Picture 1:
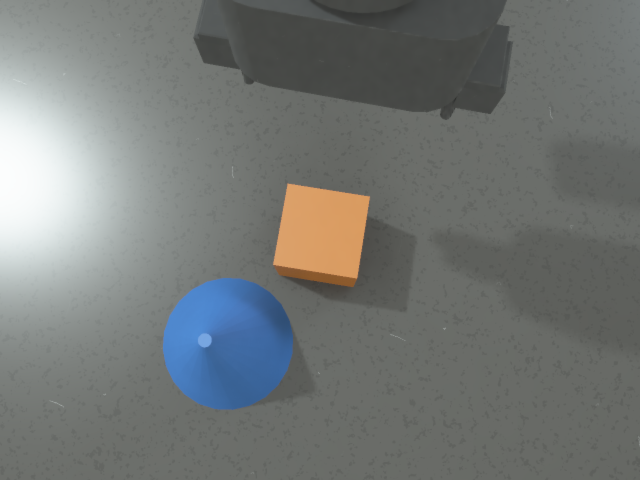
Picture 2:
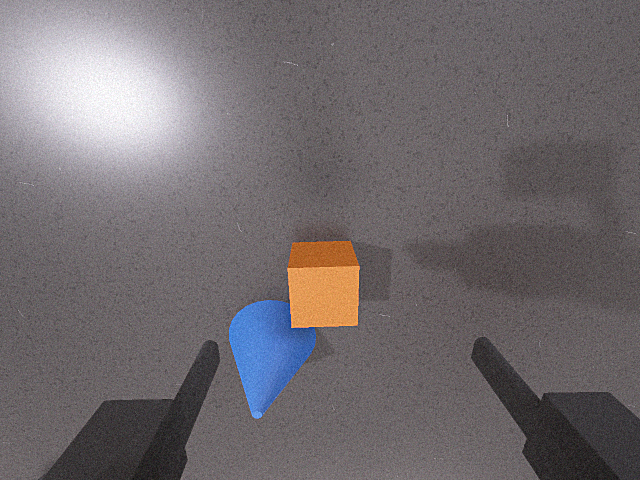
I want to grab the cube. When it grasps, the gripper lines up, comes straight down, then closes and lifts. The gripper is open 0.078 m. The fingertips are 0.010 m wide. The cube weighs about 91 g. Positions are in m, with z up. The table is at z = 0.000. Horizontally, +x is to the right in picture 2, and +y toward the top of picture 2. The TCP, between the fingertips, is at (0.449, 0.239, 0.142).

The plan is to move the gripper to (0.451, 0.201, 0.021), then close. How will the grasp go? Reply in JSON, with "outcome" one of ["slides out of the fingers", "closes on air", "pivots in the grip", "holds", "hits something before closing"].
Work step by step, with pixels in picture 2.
Open fingertips: (277, 275) and (380, 274)
Their height above the table: 0.021 m
Way in: clear.
The fingers overlap it by 0.026 m from their tips.
Width at the pads: 0.046 m
Once gripped, the pads press on it head-on.
Weight: about 91 g
Center of mass: (323, 281), 0.004 m horizontally from the middle of where it's gripped
The pads can hold that.
Answer: {"outcome": "holds"}
